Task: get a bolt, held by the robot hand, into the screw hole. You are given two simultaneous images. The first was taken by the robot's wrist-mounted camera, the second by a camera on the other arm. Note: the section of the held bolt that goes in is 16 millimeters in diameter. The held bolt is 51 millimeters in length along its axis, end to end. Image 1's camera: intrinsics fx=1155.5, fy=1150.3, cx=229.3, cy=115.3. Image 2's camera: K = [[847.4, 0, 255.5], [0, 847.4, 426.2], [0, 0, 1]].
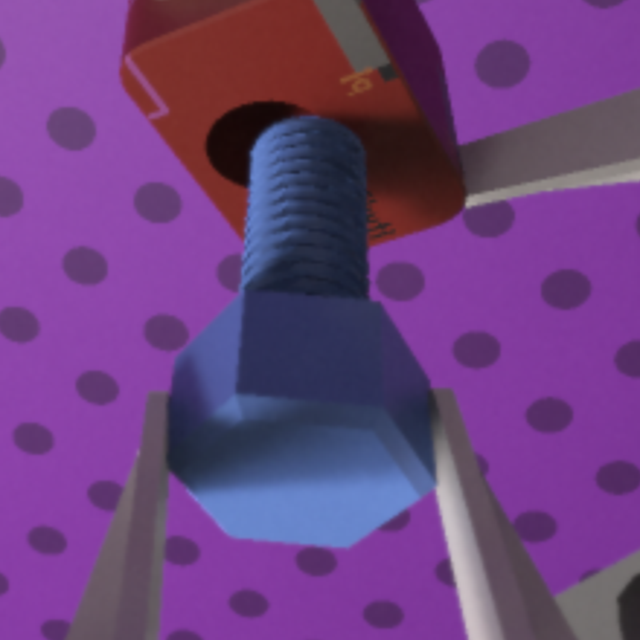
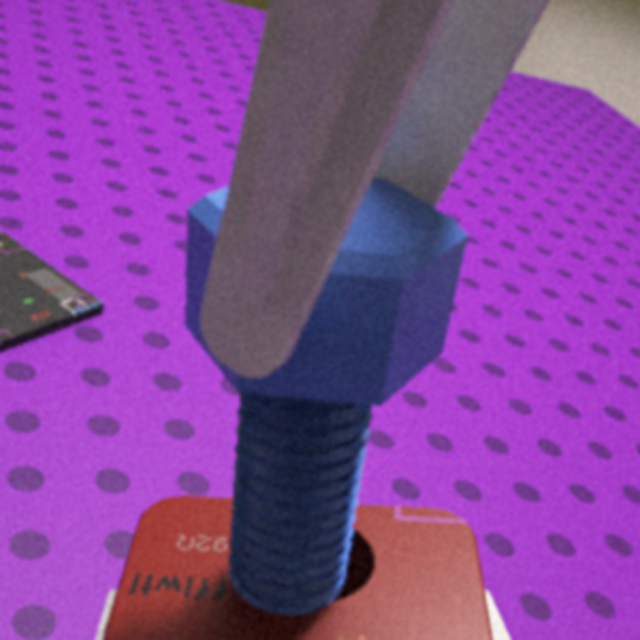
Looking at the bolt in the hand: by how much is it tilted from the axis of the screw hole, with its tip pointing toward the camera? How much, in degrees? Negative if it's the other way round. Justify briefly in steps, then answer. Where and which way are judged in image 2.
Tip at (285, 574)
30 mm back along its center line: (307, 385)
If it were straight, that would be at (286, 387)
The difference has a component of 3.1 px away from the camera
At about 4.7 px/mm, that's 3.1 / 4.7 = 0.7 mm
Its back end leans asin(0.7 / 30) = 1° that way, so its tip points toward the camera
So: 1
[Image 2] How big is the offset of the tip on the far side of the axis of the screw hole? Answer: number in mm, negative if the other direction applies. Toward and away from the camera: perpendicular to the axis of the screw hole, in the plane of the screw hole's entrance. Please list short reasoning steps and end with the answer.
Image 2: tip at (285, 574), screw hole at (312, 557)
Image 1: tip at (308, 157), screw hole at (268, 147)
Let g be the gap along the axis, d the offset away from image 2's camera, and s the offset to the right in image 2
s ≈ -3.7 mm
In image 2 it looks -2.5 mm out along the axis: 0.72 g + 0.7 d + 0.01 s = -2.5
In image 1 it looks 5.5 mm across the axis (right is positive): -0.88 d - 0.47 s = 5.5
Solving: g = 0.7 mm, d = -4.3 mm
So: -4.3
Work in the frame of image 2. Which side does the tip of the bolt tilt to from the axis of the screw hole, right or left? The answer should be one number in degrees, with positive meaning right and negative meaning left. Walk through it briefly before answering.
Tip at (285, 574)
30 mm back along its center line: (307, 385)
If it were straight, that would be at (286, 387)
The difference has a component of 20.8 px right
At about 8.73 px/mm, that's 20.8 / 8.73 = 2.4 mm
Its back end leans asin(2.4 / 30) = 5° that way, so its tip points left
So: -5
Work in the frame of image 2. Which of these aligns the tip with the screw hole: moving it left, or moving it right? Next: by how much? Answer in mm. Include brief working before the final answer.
Tip at (285, 574), screw hole at (312, 557)
Gap along the axis ≈ 0.7 mm
Pushed straight in, it lands at (285, 578)
Its miss has a component of 26.8 px left
Scale that way ≈ 7.29 px/mm
Offset = 26.8 / 7.29 = 3.7 mm
So: 3.7 mm right
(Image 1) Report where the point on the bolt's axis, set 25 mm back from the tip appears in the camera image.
(304, 295)
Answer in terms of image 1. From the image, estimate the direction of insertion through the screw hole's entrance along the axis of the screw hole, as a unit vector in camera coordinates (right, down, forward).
[0.02, -0.68, 0.73]
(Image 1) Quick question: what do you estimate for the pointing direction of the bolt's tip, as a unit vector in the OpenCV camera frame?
[0.07, -0.64, 0.77]
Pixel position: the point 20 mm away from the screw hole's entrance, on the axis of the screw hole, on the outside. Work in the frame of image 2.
(316, 441)
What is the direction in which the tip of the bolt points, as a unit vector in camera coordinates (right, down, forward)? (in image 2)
[-0.07, 0.82, 0.56]
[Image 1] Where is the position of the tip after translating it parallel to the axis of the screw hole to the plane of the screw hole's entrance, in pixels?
(308, 153)
